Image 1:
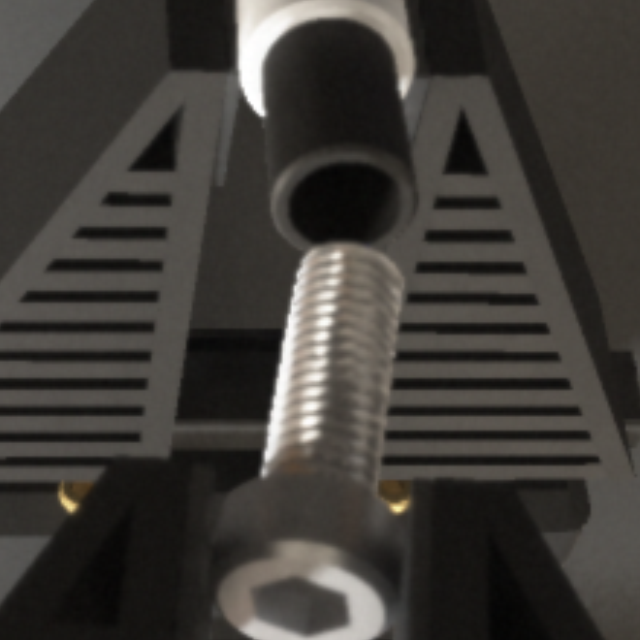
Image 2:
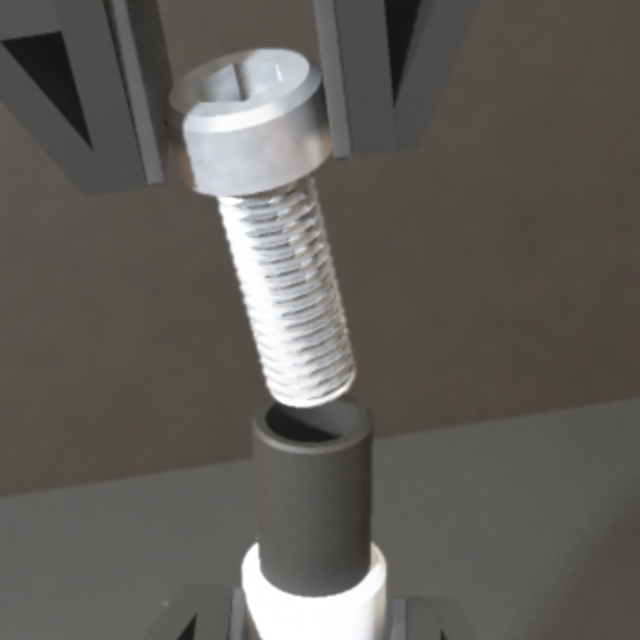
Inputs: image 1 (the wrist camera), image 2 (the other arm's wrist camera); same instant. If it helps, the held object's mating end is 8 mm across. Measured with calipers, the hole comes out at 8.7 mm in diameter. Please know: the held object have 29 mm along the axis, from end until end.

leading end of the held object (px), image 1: (350, 275)
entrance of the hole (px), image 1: (345, 206)
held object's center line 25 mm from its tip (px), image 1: (308, 557)
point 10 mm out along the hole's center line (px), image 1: (356, 295)
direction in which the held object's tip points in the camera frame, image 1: [0.15, -0.72, 0.68]
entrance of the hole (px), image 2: (312, 417)
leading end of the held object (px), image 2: (313, 380)
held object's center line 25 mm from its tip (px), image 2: (249, 127)
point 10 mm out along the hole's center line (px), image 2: (310, 320)
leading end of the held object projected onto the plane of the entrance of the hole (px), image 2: (313, 430)
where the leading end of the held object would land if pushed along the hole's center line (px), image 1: (344, 229)
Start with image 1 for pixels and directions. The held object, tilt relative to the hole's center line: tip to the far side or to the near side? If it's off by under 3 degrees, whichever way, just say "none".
near side
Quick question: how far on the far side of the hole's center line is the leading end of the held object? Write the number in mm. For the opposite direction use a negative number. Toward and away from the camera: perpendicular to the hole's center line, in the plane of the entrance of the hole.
2
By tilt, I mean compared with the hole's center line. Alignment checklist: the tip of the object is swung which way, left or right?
right
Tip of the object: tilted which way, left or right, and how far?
11.6° to the right
